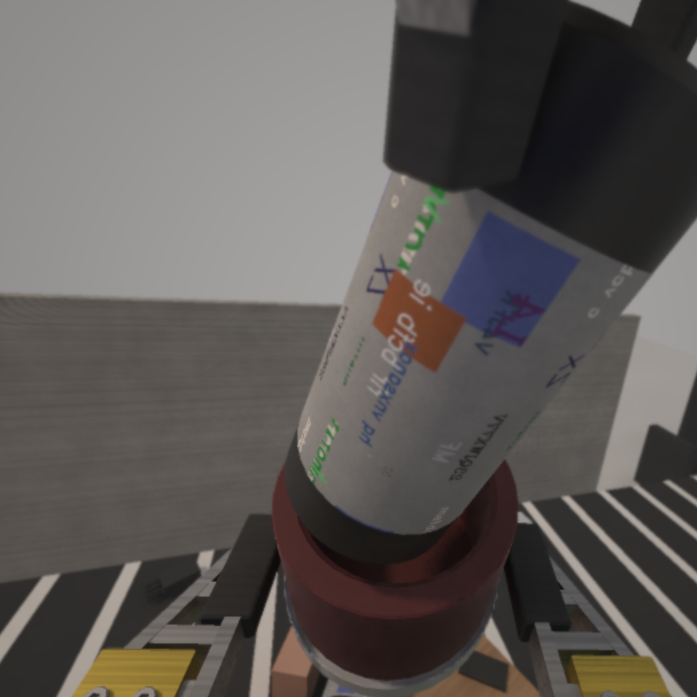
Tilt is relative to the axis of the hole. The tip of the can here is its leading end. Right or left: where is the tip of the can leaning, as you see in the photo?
left

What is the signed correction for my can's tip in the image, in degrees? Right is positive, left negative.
20°

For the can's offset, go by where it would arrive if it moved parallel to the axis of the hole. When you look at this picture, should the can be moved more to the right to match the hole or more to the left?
right

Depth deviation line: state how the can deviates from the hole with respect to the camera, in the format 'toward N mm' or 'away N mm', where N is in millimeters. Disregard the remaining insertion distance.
toward 5.1 mm

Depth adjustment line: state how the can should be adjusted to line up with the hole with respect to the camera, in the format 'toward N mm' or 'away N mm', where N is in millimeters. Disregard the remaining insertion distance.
away 5.1 mm
